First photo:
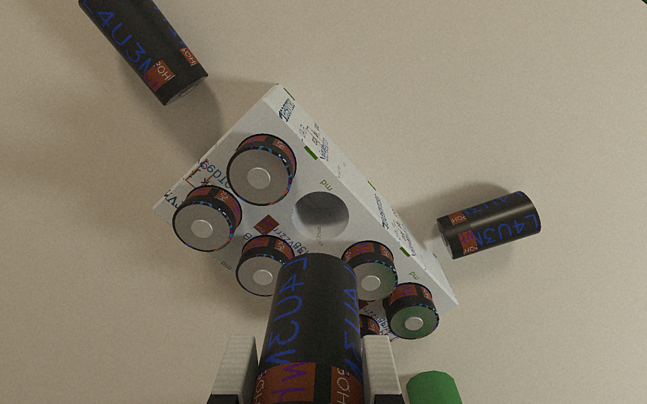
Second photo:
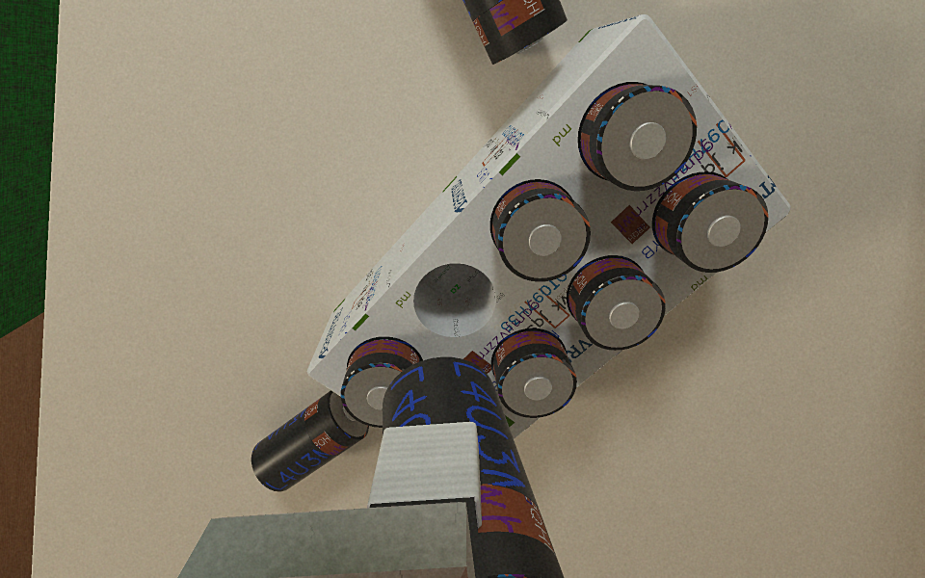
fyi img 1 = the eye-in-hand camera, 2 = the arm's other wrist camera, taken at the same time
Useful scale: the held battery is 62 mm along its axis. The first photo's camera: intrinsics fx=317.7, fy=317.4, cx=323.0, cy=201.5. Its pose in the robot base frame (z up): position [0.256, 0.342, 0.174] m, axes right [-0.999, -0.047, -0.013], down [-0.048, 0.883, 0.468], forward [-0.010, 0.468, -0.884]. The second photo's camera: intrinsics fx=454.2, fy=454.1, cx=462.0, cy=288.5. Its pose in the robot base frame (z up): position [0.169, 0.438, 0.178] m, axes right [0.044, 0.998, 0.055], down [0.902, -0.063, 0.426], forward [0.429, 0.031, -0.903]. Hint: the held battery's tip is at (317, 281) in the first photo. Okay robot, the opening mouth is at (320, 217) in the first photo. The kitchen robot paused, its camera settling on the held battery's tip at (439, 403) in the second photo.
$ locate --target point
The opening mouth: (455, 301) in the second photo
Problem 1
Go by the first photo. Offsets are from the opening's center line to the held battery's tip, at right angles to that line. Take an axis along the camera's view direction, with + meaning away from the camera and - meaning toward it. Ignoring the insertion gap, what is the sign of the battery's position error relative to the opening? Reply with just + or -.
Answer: -
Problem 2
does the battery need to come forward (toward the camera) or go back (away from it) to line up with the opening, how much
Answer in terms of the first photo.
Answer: back, 7.0 mm
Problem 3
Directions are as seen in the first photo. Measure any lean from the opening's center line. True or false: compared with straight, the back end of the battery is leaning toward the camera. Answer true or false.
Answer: false
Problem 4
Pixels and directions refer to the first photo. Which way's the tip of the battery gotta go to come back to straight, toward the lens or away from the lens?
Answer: Away
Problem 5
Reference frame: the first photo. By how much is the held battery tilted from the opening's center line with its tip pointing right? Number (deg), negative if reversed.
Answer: 1
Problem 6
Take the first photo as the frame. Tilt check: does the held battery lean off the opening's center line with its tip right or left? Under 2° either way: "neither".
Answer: neither
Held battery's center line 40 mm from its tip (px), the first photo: (309, 380)
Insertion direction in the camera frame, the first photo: [0.01, -0.47, 0.88]
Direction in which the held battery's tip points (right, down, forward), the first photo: [0.04, -0.56, 0.83]
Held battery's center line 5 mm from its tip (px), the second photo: (442, 415)
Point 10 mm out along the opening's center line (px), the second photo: (456, 313)
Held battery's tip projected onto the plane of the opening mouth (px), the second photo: (438, 303)
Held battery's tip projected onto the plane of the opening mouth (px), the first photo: (320, 206)
